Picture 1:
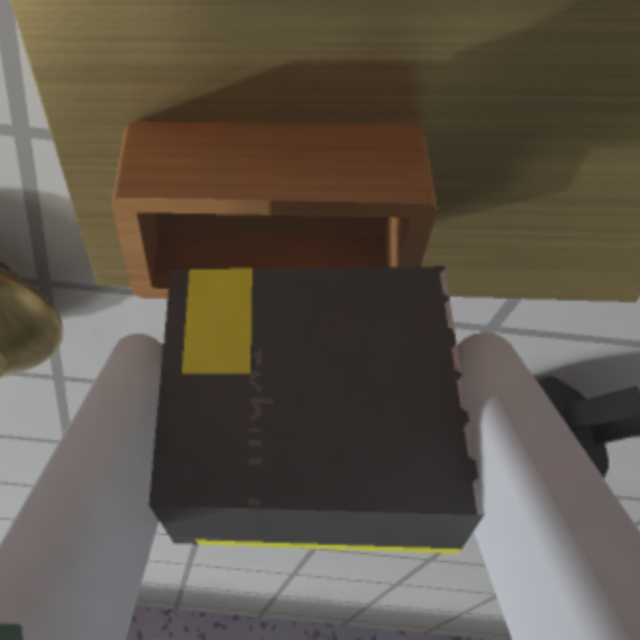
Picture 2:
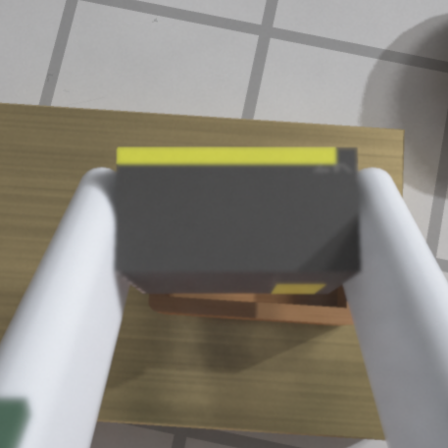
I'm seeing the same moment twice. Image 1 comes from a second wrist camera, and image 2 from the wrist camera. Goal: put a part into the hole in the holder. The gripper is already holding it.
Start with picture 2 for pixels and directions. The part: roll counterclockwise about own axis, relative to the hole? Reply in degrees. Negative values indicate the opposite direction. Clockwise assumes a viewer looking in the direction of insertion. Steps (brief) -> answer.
Across its leading end, its midline runs from (144, 246) to (326, 246)
Matched to the hole, that would run from (144, 240) to (326, 251)
So it's rolled about 4° counterclockwise
Final answer: 4

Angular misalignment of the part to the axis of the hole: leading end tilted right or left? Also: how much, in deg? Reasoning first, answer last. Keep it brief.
Leading end at (235, 246)
30 mm back along its center line: (237, 209)
If it were straight, that would be at (238, 216)
The difference has a component of 1.6 px left
At about 6.58 px/mm, that's 1.6 / 6.58 = 0.2 mm
Its rear end leans asin(0.2 / 30) = 0° that way
Final answer: 0 degrees

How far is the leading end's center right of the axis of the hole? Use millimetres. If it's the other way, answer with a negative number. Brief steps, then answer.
Leading end at (235, 246), hole at (258, 253)
Gap along the axis ≈ 7.7 mm
Pushed straight in, it lands at (235, 251)
Its miss has a component of 23.9 px left
Scale that way ≈ 4.66 px/mm
Offset = 23.9 / 4.66 = 5.1 mm
Final answer: -5.1

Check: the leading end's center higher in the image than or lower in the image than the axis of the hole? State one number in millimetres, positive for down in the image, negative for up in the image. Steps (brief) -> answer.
Leading end at (235, 246), hole at (258, 253)
Gap along the axis ≈ 7.7 mm
Pushed straight in, it lands at (235, 251)
Its miss has a component of 1.7 px up in the image
Scale that way ≈ 4.62 px/mm
Offset = 1.7 / 4.62 = 0.4 mm
Final answer: -0.4

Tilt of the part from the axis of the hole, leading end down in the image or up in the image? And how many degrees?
Down, 2 degrees

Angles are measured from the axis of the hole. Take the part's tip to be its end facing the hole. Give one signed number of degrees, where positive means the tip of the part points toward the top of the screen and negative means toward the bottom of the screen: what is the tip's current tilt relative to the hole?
-2
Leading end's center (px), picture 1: (305, 301)
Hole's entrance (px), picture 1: (270, 256)
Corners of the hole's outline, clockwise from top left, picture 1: (136, 212), (410, 218), (389, 295), (151, 288)
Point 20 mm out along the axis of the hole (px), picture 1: (268, 380)
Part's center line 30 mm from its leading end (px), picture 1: (311, 522)
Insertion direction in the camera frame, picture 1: [0.07, -0.77, 0.63]
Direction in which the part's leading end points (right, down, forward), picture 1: [0.06, -0.79, 0.61]
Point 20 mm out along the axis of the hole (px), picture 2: (265, 238)
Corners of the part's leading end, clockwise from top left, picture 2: (145, 199), (325, 199), (328, 293), (143, 293)
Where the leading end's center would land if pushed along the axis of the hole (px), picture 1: (304, 257)
